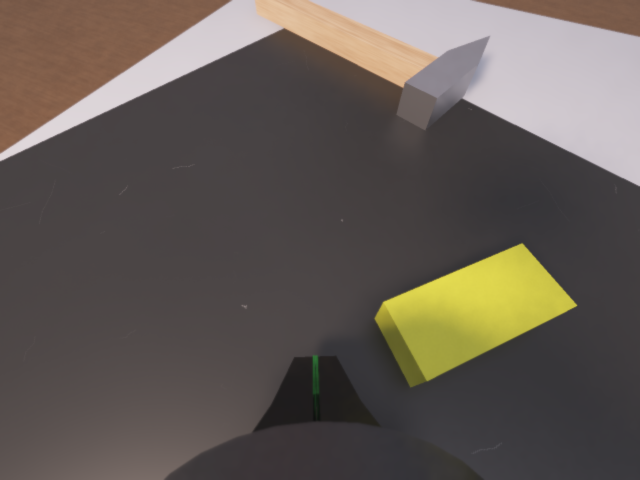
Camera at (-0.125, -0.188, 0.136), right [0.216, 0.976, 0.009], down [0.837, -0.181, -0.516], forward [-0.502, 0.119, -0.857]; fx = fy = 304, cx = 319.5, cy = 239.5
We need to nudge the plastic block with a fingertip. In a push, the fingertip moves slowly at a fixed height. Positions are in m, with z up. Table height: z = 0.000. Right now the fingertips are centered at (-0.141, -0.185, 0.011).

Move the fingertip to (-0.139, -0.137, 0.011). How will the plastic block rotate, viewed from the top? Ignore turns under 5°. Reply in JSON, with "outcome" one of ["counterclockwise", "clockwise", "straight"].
{"outcome": "counterclockwise"}

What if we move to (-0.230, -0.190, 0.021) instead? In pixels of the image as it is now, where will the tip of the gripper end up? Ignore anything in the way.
(268, 182)
